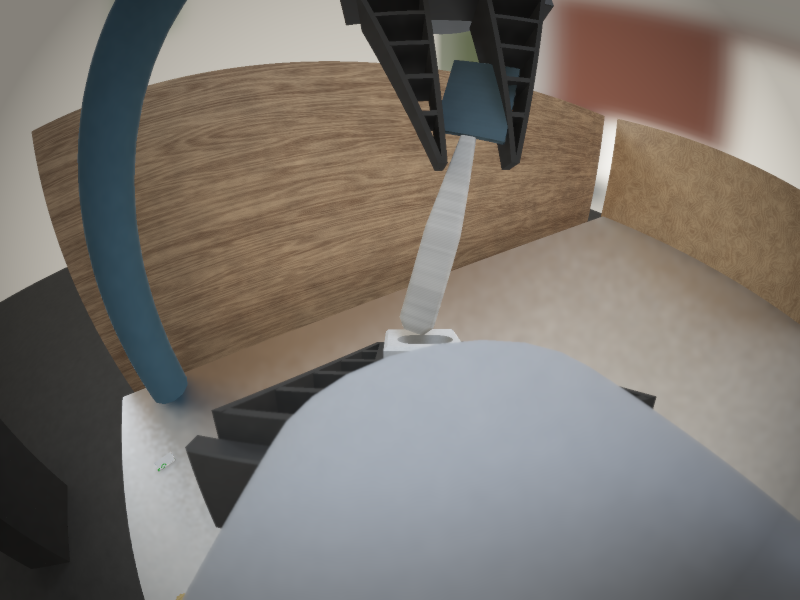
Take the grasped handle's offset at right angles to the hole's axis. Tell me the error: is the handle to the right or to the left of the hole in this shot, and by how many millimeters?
To the left, 4.7 millimeters
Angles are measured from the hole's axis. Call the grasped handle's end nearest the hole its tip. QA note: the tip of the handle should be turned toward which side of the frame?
Right
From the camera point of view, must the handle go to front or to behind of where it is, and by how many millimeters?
To front, 2.8 mm
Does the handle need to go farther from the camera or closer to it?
Closer to the camera, by 2.8 mm.
